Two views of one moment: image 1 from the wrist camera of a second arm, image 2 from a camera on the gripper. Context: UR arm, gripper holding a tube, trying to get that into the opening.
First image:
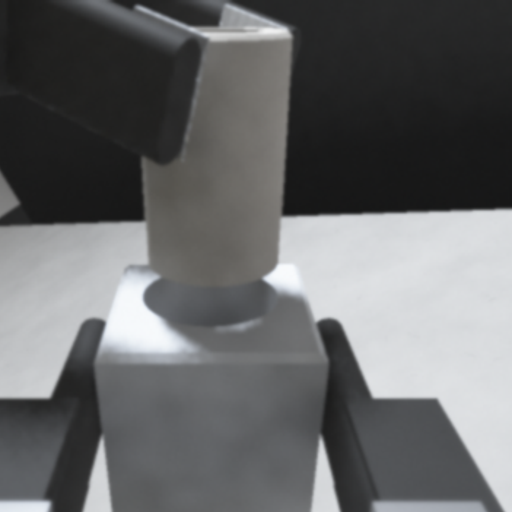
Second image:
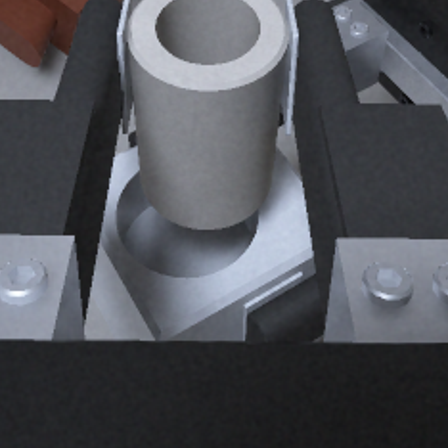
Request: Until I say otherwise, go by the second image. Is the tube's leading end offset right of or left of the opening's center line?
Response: right
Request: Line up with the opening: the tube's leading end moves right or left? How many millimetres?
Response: left, 5 mm
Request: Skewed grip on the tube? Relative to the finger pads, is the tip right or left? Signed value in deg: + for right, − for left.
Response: 0
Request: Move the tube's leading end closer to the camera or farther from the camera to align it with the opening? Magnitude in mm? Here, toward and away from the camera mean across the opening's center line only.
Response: closer, 3 mm
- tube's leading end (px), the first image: [213, 259]
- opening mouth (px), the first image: [210, 294]
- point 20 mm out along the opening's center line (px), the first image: [210, 217]
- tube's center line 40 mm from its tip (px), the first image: [213, 73]
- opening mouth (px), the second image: [187, 212]
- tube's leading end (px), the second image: [206, 172]
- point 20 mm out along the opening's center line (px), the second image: [186, 163]
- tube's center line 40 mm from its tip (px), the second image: [207, 53]
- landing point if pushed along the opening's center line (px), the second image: [206, 199]
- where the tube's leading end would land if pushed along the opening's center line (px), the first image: [213, 304]
